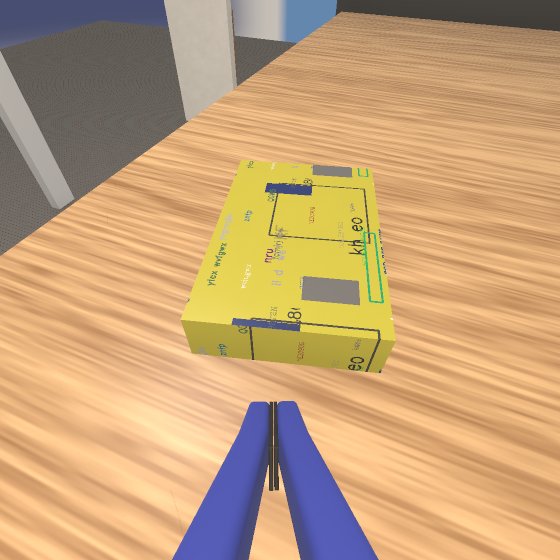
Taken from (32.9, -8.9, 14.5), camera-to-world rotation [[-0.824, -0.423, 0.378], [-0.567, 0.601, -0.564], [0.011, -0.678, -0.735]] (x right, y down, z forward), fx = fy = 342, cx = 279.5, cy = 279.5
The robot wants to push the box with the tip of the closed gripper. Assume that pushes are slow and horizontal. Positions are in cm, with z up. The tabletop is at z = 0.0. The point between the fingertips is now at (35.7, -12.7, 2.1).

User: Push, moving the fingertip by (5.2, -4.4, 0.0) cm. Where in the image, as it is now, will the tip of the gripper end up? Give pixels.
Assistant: (238, 282)

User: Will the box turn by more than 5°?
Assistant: Yes.
